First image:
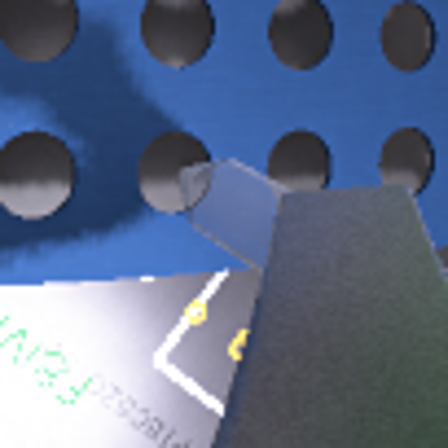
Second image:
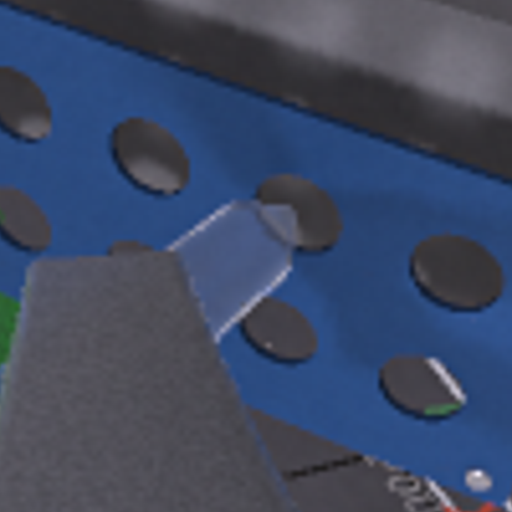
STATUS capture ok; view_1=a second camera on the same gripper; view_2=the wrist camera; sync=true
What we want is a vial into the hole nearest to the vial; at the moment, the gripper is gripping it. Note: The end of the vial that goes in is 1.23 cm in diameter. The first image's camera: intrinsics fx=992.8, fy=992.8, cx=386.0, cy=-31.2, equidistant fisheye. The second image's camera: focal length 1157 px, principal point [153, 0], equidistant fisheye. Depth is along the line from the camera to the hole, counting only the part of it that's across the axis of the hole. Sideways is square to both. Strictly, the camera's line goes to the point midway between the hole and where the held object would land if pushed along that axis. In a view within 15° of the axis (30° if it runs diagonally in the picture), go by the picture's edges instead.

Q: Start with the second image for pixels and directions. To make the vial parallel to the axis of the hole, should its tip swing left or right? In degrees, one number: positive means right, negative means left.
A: -8

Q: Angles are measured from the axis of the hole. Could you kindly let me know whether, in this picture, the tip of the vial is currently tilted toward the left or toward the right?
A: The tip is tilted toward the right.

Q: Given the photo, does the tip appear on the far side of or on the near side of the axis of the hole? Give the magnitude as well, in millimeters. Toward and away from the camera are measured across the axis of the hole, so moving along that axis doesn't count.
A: 0 mm

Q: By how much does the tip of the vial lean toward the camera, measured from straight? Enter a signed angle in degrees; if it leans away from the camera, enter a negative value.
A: -10°

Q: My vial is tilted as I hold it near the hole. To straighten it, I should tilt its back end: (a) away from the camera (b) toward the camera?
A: a
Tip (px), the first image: [185, 176]
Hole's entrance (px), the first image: [175, 172]
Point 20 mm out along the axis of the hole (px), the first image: [235, 185]
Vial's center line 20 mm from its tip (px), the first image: [253, 217]
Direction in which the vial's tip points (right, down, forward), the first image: [-0.64, -0.13, 0.75]
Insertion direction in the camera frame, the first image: [-0.60, 0.08, 0.79]
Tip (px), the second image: [286, 215]
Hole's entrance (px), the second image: [297, 215]
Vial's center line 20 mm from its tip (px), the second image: [215, 273]
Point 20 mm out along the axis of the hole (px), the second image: [233, 303]
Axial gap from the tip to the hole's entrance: 1 mm
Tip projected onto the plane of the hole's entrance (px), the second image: [290, 209]
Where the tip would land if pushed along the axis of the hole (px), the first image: [182, 175]

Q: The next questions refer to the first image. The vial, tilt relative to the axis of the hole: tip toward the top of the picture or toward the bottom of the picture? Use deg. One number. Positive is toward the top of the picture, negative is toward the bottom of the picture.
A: 11

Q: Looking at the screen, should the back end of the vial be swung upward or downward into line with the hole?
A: upward
